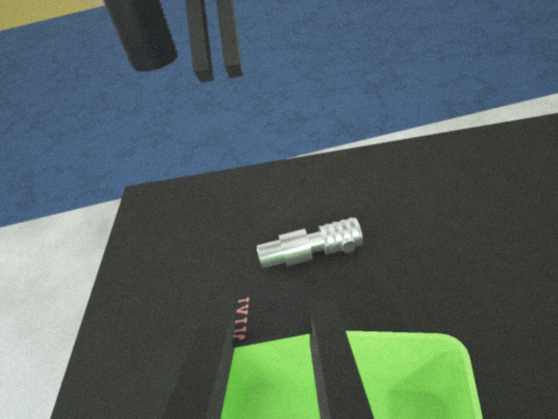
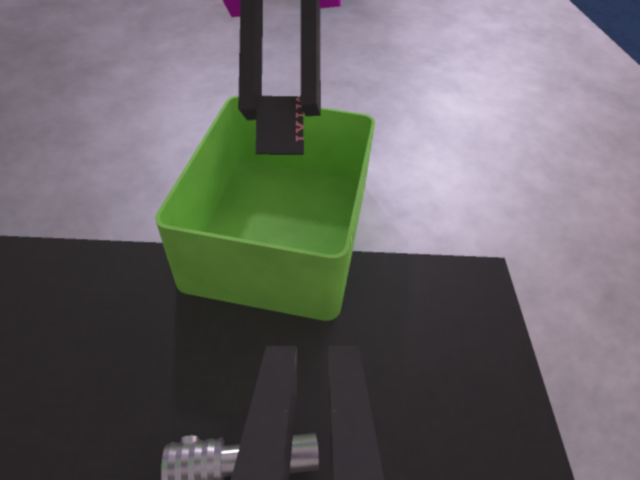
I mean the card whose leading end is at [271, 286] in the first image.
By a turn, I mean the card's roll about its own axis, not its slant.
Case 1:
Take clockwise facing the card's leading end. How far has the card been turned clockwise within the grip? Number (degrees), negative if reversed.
12

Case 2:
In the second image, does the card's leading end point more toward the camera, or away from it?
toward

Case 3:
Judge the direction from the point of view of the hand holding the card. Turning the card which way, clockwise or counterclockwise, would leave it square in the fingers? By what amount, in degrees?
clockwise, 12°

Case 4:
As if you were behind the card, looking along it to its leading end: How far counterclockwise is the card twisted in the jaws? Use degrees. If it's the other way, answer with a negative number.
12

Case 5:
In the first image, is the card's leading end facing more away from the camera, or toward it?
away
